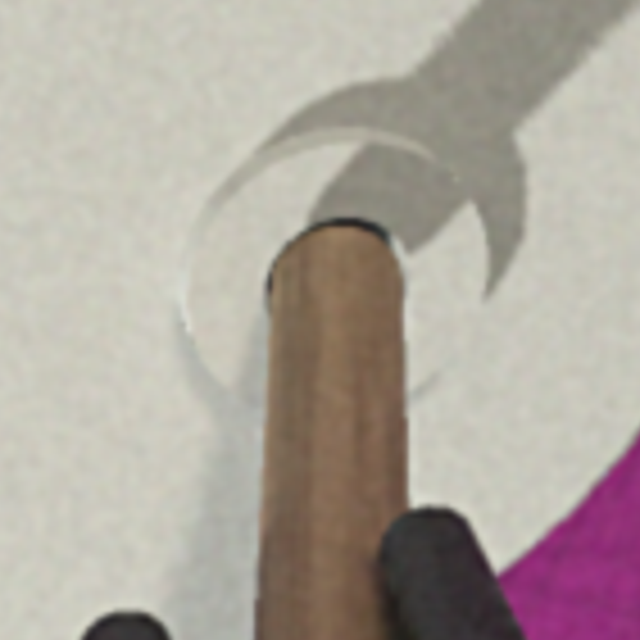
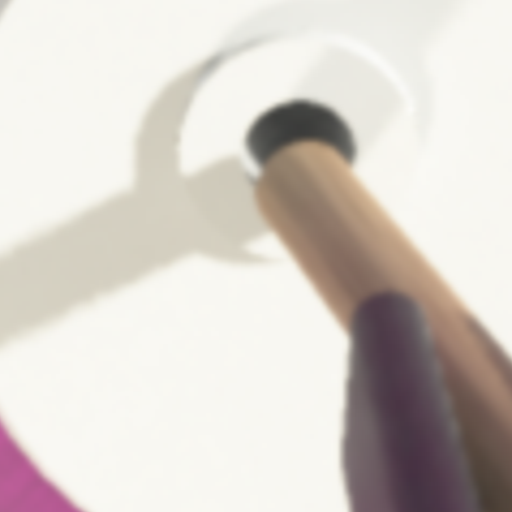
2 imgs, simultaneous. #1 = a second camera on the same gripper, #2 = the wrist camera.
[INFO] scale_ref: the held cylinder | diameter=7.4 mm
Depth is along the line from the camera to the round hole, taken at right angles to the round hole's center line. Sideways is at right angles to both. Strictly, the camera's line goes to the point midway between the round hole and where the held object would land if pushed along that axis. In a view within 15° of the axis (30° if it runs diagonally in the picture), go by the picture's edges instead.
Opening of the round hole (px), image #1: (337, 285)
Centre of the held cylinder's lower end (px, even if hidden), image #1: (337, 273)
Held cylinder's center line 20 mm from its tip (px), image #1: (334, 473)
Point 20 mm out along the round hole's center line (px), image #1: (435, 449)
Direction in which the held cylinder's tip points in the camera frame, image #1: [0.18, -0.61, 0.77]
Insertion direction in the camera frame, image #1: [-0.06, -0.53, 0.85]
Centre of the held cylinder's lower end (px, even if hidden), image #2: (298, 183)
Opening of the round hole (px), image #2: (298, 153)
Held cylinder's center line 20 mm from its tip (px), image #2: (390, 301)
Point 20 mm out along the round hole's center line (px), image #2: (310, 272)
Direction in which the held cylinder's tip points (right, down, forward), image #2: [-0.21, -0.45, 0.87]
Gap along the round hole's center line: 2 mm
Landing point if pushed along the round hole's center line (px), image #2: (297, 173)
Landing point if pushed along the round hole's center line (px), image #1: (329, 261)
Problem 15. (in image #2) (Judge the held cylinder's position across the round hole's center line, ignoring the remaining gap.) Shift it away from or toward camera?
Toward
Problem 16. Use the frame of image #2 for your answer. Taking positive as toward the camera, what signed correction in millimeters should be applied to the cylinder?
+2 mm
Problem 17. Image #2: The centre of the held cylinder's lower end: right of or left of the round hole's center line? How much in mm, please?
0 mm
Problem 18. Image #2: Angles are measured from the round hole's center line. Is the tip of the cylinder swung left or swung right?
It's swung left.
